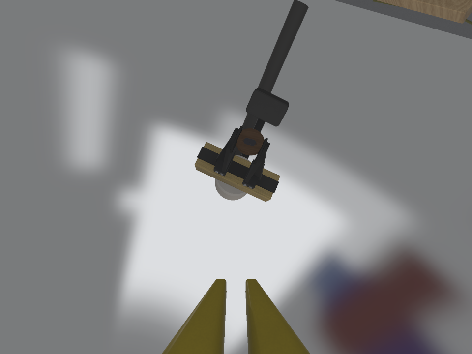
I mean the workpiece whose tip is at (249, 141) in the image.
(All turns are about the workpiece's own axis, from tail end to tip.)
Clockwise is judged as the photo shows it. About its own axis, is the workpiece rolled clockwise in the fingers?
No
